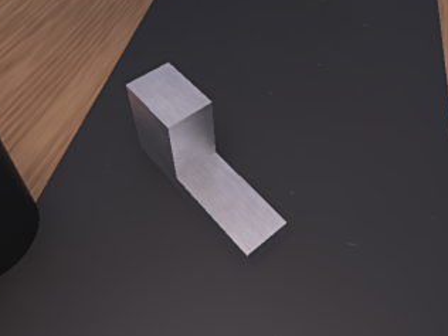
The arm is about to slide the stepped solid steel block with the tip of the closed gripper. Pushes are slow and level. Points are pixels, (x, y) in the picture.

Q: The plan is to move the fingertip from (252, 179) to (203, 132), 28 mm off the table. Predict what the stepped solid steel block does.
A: It slides, and turns counterclockwise by about 5° (seen from above).
